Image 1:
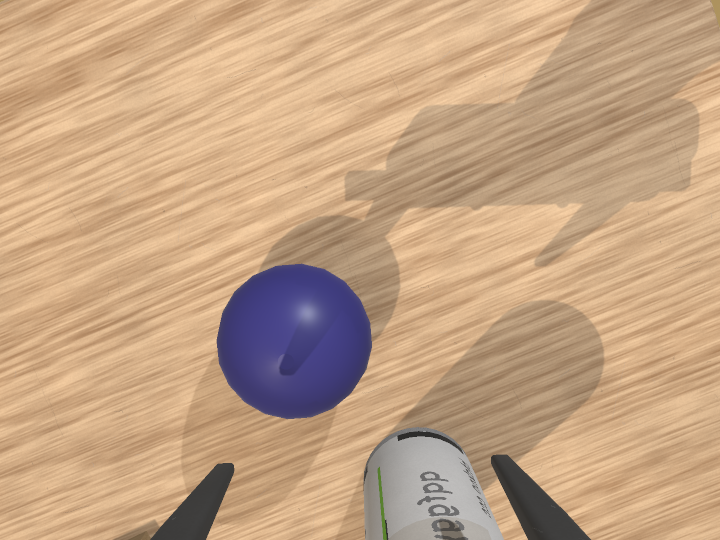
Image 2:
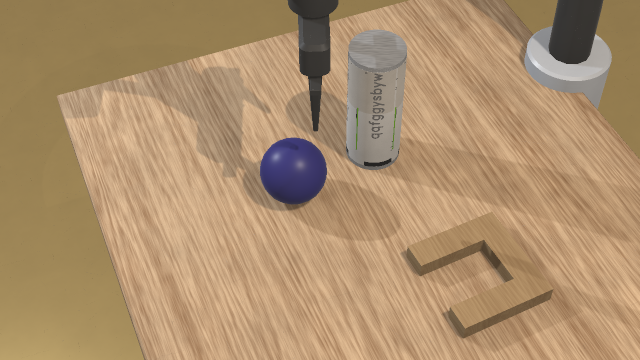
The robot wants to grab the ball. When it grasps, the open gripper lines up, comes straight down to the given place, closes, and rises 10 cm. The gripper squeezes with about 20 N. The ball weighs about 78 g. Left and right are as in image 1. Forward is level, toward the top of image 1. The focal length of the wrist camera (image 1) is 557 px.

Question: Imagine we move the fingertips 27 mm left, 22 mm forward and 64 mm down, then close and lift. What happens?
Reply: It's held firmly, and lifts cleanly.

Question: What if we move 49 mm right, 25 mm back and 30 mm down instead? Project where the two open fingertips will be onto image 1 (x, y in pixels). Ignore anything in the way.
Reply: (391, 493) and (604, 487)

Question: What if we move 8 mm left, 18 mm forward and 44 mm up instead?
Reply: (149, 485) and (504, 473)

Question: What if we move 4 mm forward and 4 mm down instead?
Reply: (236, 449) and (488, 441)

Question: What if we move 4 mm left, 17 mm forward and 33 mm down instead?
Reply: (242, 377) and (458, 370)

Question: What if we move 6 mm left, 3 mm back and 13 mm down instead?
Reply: (225, 457) and (463, 450)

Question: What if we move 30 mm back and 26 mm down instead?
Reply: (252, 513) and (470, 507)

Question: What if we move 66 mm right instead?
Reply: (458, 467) and (714, 459)
